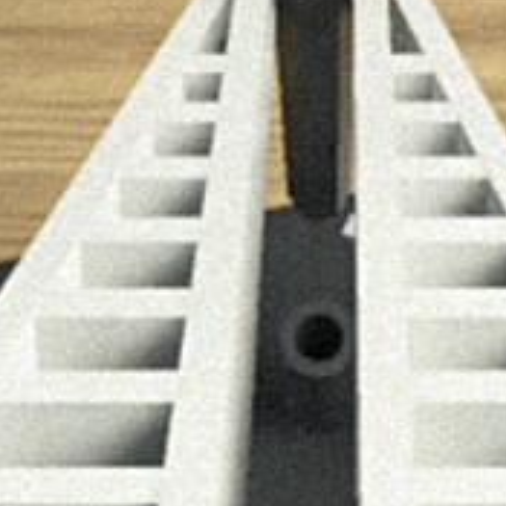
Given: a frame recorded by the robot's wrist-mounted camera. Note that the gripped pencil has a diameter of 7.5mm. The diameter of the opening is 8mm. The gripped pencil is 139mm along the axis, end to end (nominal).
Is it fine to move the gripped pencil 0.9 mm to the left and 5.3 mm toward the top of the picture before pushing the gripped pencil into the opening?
Yes. It's already straight, so go ahead.
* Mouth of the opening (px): (319, 337)
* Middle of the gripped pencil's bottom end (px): (319, 225)
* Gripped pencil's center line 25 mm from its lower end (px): (317, 161)
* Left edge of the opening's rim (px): (294, 337)
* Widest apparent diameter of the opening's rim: 50 px
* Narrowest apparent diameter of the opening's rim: 49 px
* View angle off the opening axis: 14°
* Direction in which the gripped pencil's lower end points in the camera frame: [0.00, 0.43, 0.90]
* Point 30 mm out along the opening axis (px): (317, 287)
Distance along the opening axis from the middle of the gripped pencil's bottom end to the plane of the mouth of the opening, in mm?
Can't tell exactly when looking along the axis: probably 51 to 84 mm. A look from the side would help.
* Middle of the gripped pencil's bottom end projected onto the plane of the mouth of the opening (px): (325, 371)
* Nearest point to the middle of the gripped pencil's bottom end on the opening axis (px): (312, 184)
